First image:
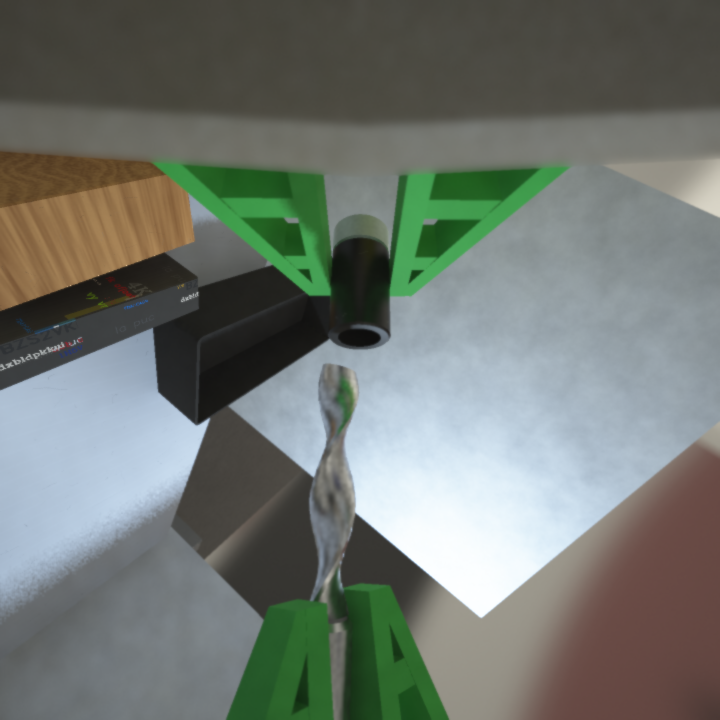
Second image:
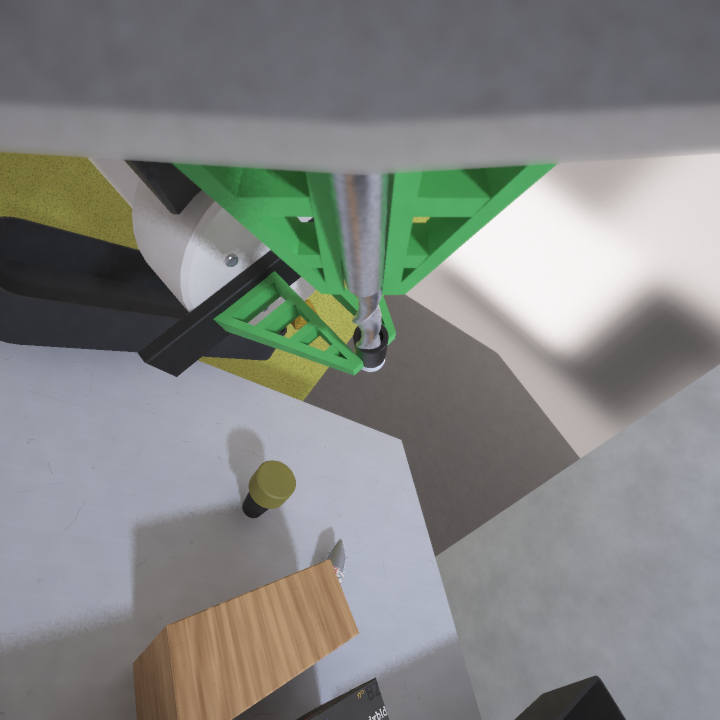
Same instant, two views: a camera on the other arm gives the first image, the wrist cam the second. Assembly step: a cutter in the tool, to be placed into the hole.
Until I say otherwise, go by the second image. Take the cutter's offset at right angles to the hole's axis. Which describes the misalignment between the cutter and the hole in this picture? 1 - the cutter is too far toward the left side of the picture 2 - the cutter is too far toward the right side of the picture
1
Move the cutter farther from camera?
Yes
